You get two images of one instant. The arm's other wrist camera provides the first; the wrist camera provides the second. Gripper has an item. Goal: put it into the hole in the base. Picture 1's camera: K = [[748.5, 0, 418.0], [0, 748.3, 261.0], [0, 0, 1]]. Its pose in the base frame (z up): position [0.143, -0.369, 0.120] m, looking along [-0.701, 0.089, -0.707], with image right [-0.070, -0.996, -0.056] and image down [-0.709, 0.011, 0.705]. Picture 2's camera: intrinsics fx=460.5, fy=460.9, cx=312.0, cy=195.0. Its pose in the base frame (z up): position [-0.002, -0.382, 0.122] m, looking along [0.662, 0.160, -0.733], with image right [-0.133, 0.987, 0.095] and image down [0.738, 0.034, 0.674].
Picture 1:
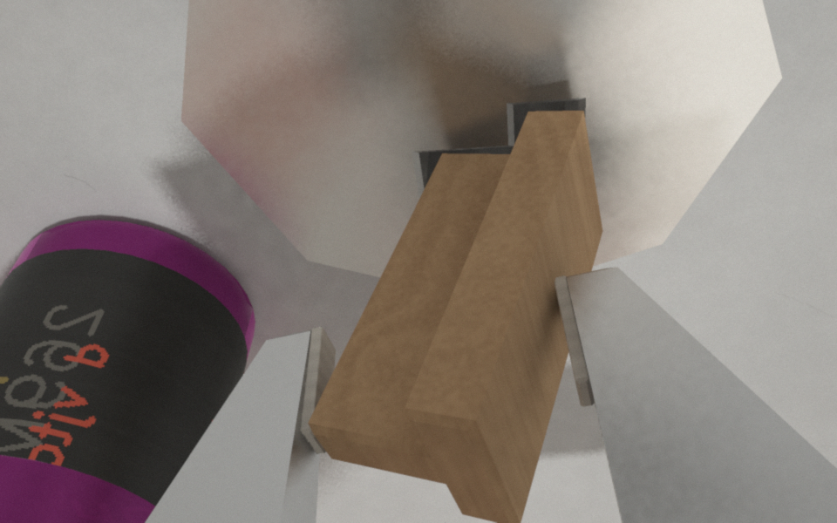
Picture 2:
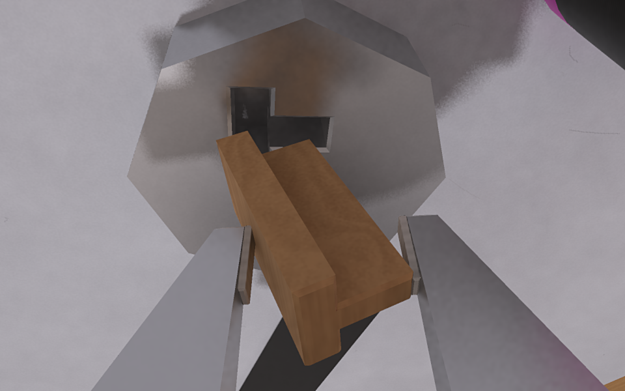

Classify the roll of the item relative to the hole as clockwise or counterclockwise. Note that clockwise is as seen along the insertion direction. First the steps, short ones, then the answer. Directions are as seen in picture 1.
Across its tip, its midline runs from [454, 168] to [589, 171]
Matched to the hole, that would run from [452, 160] to [590, 180]
So it's rolled about 9° counterclockwise
Answer: counterclockwise
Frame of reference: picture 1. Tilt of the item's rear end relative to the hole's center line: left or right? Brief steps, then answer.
Tip at [519, 169]
30 mm back along its center line: [457, 325]
If it were straight, that would be at [529, 320]
The difference has a component of 72.5 px left
At about 7.99 px/mm, that's 72.5 / 7.99 = 9.1 mm
Its rear end leans asin(9.1 / 30) = 18° that way, so its tip points right
Answer: left
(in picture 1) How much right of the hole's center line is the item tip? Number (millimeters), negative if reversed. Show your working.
Tip at [519, 169], hole at [498, 174]
Gap along the axis ≈ 5.4 mm
Pushed straight in, it lands at [518, 148]
Its miss has a component of 20.8 px right
Scale that way ≈ 6.33 px/mm
Offset = 20.8 / 6.33 = 3.3 mm
Answer: 3.3
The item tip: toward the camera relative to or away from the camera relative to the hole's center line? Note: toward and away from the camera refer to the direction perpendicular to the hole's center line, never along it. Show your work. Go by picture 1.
Picture 1: tip at [519, 169], hole at [498, 174]
Picture 2: tip at [268, 162], hole at [280, 134]
Let g be the gap along the axis, d the offset away from picture 1's camera, and s the offset to the right in picture 1
s ≈ 3.3 mm
In picture 1 it looks -0.6 mm out along the axis: 0.62 g + 0.78 d - 0.02 s = -0.6
In picture 2 it looks 6.9 mm out along the axis: 0.57 g - 0.82 d - 0.08 s = 6.9
Solving: g = 5.4 mm, d = -5.0 mm
Answer: toward
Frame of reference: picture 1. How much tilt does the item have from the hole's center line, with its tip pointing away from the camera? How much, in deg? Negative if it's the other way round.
-4
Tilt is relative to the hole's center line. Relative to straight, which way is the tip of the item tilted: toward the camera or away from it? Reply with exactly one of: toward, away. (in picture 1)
toward
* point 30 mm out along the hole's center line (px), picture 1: [502, 314]
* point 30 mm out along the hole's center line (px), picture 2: [287, 216]
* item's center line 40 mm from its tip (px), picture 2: [335, 272]
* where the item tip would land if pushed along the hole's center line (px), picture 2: [267, 149]
